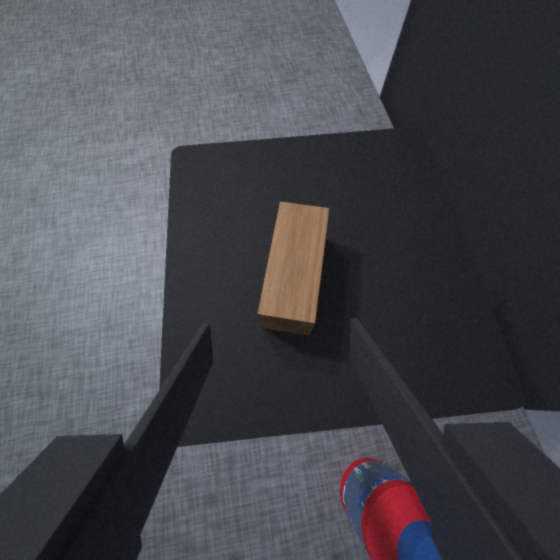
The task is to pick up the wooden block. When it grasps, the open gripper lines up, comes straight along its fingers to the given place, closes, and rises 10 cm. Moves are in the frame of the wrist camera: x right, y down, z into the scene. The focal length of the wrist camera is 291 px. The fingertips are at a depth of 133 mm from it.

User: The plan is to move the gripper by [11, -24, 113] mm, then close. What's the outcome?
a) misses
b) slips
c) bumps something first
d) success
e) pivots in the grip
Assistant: d

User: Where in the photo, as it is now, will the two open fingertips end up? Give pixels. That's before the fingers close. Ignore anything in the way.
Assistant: [255, 285] and [330, 283]

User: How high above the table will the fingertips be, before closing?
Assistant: 50 mm

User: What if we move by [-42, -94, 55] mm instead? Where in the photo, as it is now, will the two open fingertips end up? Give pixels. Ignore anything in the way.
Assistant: [166, 178] and [263, 175]

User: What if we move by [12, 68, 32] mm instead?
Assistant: [246, 449] and [356, 445]

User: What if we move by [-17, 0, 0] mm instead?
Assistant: [174, 342] and [312, 337]

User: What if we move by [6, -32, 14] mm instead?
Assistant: [230, 272] and [354, 268]

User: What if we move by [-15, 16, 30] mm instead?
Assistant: [197, 359] and [309, 355]

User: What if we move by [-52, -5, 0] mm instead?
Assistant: [98, 330] and [236, 326]

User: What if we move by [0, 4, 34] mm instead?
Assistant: [225, 336] and [335, 333]
